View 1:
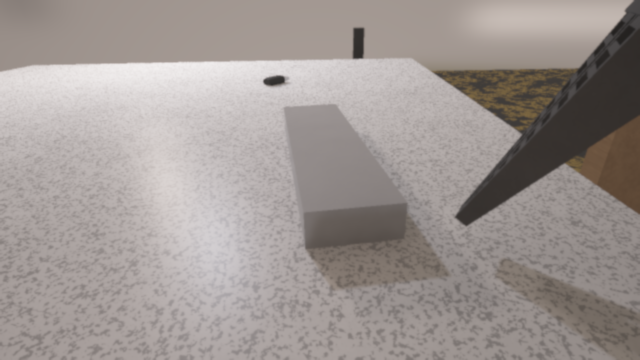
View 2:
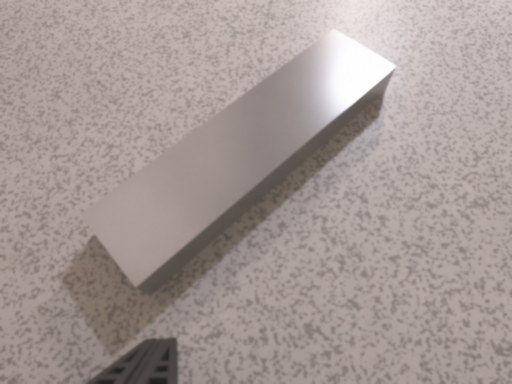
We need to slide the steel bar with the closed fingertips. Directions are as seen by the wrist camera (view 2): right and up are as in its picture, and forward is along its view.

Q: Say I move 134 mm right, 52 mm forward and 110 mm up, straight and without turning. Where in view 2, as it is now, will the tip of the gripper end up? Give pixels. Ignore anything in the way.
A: (442, 92)

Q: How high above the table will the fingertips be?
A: 13 mm

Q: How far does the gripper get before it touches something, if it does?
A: All the way
